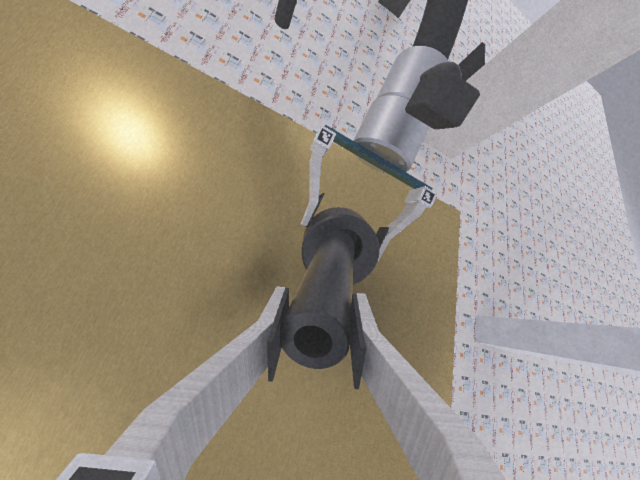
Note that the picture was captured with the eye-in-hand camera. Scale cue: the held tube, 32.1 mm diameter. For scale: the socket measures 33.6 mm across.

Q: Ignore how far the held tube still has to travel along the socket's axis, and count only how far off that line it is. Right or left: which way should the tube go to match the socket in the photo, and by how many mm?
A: Right, 6 mm
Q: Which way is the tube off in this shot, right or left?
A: It's off to the left.
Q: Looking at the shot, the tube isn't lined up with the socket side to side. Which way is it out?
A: Left
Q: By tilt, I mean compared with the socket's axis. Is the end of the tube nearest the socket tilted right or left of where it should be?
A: right
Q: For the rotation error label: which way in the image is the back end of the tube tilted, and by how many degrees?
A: Left, 10°
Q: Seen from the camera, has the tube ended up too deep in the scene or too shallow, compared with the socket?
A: Too shallow
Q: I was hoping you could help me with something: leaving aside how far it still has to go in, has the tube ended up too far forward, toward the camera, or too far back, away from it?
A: forward
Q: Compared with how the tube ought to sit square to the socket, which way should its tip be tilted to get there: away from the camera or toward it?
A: Toward it
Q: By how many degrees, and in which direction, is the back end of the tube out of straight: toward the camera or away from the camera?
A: 4°, toward the camera
